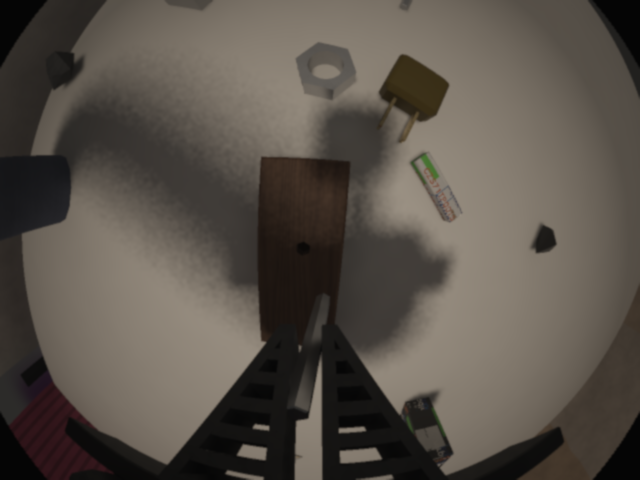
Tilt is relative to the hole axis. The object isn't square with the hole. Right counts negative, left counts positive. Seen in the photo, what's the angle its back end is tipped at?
6°
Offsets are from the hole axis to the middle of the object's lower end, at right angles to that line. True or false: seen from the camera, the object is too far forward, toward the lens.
False
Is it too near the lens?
No
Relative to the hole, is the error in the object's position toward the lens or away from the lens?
Away from the lens
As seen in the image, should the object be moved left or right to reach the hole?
Left
